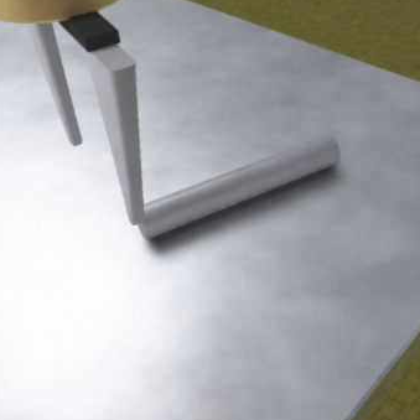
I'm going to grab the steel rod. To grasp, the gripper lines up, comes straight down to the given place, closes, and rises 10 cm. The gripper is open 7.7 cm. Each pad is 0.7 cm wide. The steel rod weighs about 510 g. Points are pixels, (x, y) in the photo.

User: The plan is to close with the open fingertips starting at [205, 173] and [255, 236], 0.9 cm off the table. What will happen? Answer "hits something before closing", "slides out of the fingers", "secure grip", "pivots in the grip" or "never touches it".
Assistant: secure grip
